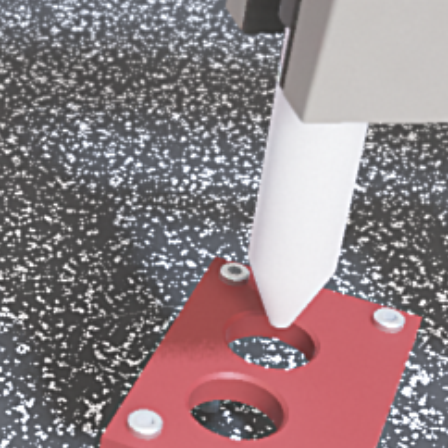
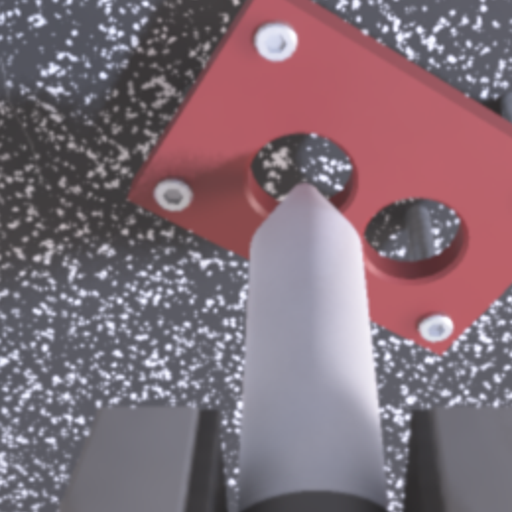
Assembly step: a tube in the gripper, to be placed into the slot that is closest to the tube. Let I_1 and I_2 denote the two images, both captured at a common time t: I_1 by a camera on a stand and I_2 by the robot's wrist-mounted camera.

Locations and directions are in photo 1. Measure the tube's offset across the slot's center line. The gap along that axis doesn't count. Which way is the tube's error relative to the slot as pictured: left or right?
Right
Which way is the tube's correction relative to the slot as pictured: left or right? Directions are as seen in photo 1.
Left
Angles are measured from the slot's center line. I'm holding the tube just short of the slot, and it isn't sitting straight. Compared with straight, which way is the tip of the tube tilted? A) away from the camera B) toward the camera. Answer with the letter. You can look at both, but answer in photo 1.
A
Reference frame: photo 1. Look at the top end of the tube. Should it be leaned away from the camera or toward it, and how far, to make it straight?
Away from the camera, 2 degrees
